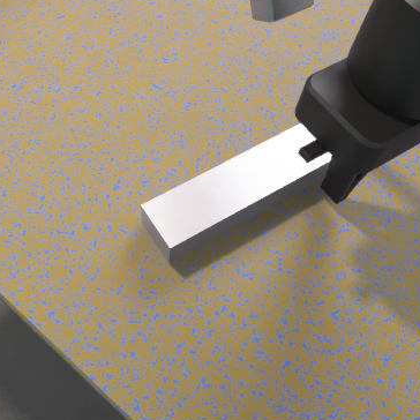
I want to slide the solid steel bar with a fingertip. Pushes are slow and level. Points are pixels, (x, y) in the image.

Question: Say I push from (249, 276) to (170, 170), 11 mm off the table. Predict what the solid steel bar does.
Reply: It slides, and turns clockwise by about 40° (seen from above).
